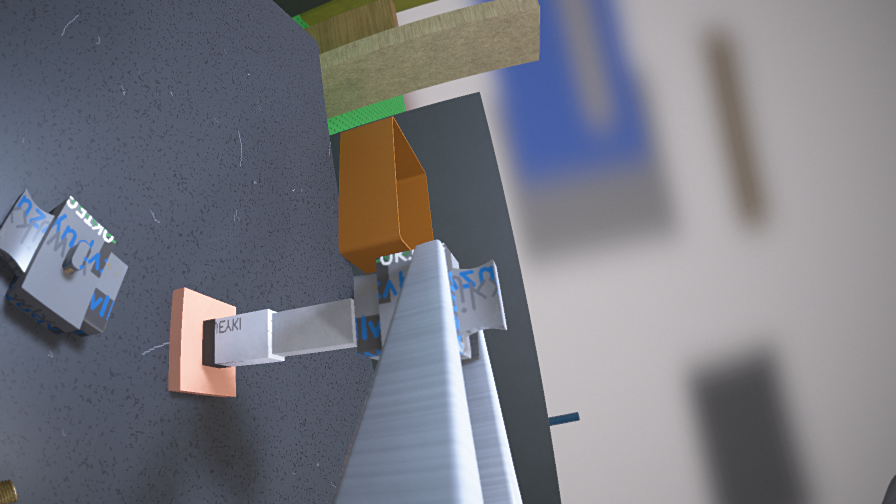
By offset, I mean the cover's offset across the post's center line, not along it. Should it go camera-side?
No.

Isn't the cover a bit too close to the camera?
Yes

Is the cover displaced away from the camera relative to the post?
No

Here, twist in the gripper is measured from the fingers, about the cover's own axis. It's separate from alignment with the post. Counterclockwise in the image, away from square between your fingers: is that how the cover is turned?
Yes
